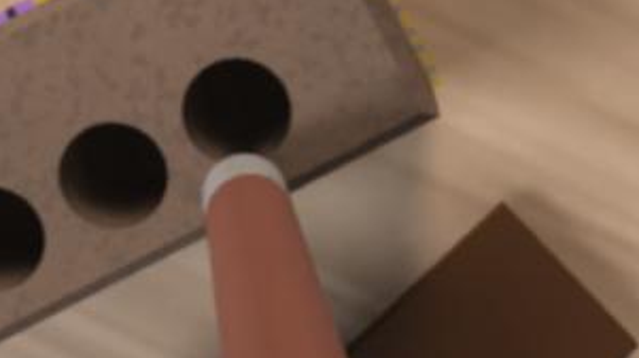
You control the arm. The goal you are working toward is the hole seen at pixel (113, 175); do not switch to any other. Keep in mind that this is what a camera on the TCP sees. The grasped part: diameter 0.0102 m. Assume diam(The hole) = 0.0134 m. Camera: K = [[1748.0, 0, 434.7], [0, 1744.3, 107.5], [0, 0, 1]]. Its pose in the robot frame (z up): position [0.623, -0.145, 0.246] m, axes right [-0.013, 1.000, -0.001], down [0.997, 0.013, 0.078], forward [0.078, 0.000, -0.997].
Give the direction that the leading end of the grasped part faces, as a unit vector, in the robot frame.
[-0.08, -0.16, -0.98]
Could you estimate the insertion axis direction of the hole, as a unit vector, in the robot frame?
[-0.08, -0.04, -1.00]
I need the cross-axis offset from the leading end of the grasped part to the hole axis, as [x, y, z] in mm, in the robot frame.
[-1.7, -16.1, 0.8]
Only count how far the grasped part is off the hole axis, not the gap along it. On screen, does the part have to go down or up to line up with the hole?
Up
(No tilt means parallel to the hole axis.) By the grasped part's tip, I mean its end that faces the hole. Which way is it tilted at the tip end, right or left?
left
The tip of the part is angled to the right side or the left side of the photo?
It is angled to the left side.
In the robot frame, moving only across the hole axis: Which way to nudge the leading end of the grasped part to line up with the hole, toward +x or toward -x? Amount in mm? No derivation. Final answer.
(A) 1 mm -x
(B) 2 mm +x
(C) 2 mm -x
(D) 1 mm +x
C
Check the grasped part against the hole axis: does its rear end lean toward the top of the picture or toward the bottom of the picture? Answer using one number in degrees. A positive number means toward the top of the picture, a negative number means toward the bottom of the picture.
0
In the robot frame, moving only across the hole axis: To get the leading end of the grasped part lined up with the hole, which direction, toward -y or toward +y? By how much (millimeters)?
-y, 16 mm
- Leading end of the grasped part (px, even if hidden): (244, 193)
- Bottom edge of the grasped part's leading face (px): (244, 226)
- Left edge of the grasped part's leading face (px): (210, 194)
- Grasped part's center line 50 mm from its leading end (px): (270, 305)
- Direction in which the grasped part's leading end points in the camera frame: [-0.16, -0.16, 0.97]
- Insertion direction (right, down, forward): [-0.04, -0.16, 0.99]
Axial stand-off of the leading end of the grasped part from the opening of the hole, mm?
Can't tell exactly when looking along the axis: probably 0 to 8 mm. A look from the side would settle it.
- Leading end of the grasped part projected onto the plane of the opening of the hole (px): (245, 190)
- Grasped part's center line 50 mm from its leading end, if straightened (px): (207, 302)
